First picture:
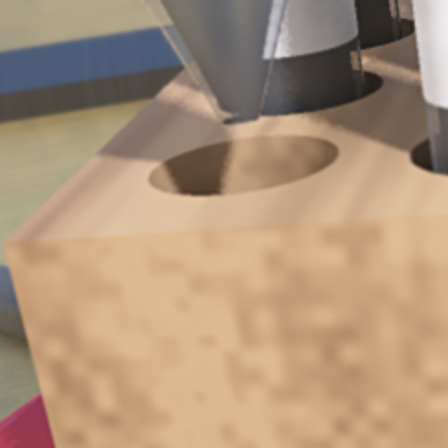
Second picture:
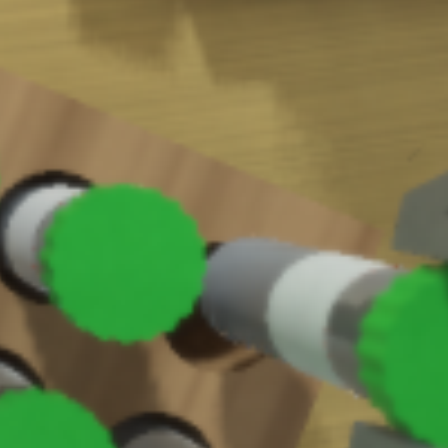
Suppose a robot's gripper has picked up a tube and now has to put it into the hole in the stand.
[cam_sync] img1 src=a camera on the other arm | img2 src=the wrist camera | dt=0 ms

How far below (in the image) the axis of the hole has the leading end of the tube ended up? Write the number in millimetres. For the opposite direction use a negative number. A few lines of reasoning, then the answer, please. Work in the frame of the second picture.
Leading end at [230, 283], hole at [223, 307]
Gap along the axis ≈ 3.6 mm
Pushed straight in, it lands at [223, 281]
Its miss has a component of 26.0 px toward the top of the picture
Scale that way ≈ 10.3 px/mm
Offset = 26.0 / 10.3 = 2.5 mm
Answer: -2.5

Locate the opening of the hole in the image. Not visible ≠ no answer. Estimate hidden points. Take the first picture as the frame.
[244, 164]

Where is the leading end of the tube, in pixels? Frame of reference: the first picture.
[240, 119]

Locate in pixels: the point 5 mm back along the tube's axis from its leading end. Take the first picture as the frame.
[227, 41]

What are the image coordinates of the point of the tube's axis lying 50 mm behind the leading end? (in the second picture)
[366, 327]

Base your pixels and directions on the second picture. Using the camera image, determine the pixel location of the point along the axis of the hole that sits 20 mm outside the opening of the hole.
[269, 323]

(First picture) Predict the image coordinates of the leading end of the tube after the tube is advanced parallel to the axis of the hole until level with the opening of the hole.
[250, 174]
